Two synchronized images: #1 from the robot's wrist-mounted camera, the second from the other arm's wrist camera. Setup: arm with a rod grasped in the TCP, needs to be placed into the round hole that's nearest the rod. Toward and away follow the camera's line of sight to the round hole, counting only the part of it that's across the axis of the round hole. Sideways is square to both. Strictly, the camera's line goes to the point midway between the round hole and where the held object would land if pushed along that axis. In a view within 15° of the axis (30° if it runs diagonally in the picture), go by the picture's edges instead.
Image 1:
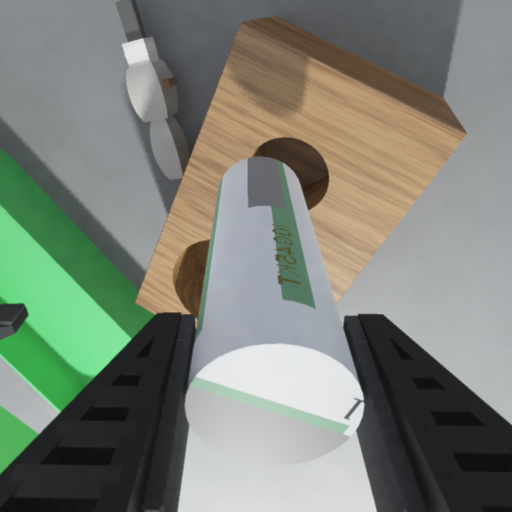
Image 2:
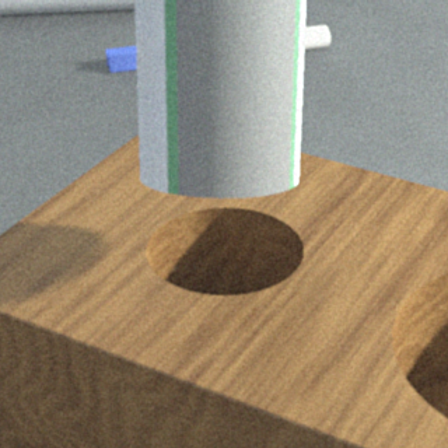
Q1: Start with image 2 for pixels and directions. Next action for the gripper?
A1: Tilt the rod's back end 16° closer to the camera, pivoting on its tip. Shift the rod 5 mm farther from the camera. Then slide it straight in.

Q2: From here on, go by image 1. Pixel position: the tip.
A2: (259, 196)

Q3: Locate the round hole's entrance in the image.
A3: (286, 177)

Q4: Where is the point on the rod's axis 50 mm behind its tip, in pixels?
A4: (266, 305)

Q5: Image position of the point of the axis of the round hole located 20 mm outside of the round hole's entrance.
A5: (274, 202)

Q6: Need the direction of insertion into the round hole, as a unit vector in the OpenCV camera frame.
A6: [0.30, -0.41, 0.86]

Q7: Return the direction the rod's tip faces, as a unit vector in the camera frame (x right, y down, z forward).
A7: [0.02, -0.42, 0.91]

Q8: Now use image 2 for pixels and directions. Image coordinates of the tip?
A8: (219, 178)

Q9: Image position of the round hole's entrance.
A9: (225, 248)

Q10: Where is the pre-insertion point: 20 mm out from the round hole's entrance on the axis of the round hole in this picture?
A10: (223, 147)

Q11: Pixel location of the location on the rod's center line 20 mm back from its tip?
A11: (220, 50)

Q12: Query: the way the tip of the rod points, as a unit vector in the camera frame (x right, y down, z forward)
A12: [-0.02, 0.91, 0.42]

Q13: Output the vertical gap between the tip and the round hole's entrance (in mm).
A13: 17 mm

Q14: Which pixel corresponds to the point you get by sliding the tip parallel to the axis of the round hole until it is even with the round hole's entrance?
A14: (221, 265)

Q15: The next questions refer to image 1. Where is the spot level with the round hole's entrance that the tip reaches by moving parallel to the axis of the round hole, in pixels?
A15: (271, 175)

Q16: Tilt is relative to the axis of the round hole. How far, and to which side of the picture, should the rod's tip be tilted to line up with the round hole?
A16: 14° to the right

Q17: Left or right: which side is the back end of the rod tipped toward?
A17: Right

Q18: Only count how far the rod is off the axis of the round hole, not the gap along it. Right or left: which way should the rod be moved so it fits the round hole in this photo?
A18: right

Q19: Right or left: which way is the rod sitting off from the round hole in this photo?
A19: left
